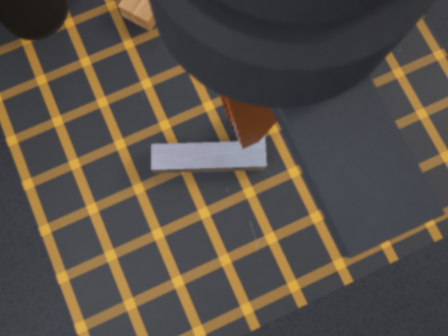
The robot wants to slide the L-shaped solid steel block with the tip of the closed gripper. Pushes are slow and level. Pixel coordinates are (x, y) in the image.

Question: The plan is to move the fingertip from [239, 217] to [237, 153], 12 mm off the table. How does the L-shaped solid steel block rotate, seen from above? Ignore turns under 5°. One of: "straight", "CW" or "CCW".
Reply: CCW
